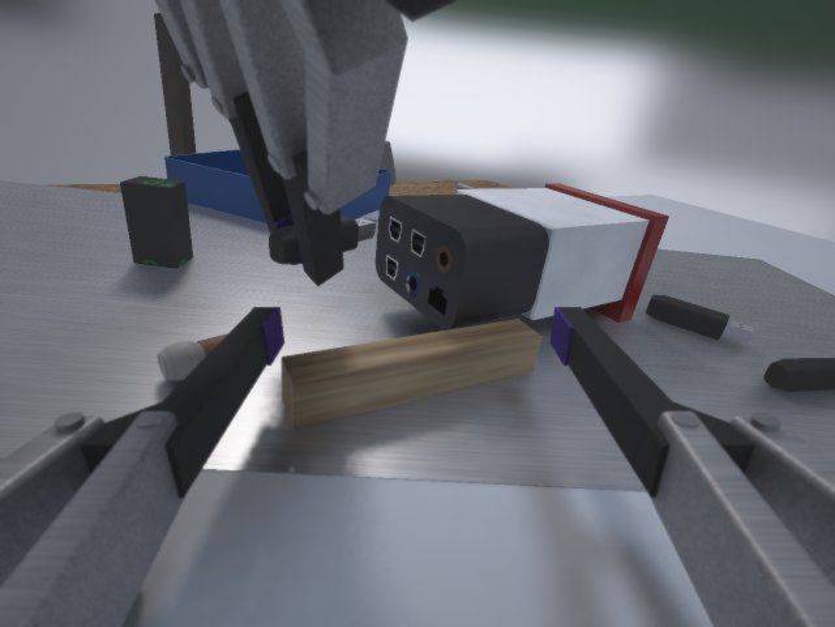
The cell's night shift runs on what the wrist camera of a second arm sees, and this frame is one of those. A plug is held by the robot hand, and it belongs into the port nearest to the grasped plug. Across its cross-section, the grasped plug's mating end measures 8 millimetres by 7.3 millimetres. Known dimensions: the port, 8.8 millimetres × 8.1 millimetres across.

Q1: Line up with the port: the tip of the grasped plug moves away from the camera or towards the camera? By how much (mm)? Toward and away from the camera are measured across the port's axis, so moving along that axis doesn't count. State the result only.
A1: Towards, 3 mm

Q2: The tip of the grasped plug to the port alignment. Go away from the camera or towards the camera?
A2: Towards

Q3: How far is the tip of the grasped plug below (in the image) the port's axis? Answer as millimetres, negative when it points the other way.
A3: -2

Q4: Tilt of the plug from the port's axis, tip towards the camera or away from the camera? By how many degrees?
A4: Away, 20 deg

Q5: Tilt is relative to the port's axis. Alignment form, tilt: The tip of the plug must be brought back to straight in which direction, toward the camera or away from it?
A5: The tip must be brought back 20° toward the camera.

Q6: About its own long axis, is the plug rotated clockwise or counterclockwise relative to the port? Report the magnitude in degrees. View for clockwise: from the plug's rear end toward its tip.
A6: Unclear from this view: somewhere between 6 deg clockwise and 27 deg counterclockwise. A closer look or another angle would help.

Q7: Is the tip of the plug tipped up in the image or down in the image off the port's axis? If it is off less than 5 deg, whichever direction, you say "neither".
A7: Up

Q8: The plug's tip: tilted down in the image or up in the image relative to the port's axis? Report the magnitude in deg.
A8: Up, 6 deg

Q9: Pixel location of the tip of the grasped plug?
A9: [368, 228]

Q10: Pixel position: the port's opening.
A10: [395, 230]

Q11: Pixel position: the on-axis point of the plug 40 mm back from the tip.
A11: [296, 244]

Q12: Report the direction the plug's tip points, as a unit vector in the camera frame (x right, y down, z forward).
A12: [0.59, -0.29, 0.75]

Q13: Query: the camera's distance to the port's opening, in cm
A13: 20.6 cm

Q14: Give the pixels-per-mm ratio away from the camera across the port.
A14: 1.1

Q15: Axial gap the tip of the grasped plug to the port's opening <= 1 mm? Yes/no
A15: No

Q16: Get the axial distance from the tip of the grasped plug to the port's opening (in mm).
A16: 11 mm

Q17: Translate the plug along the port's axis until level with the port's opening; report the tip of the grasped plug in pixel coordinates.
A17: [391, 226]
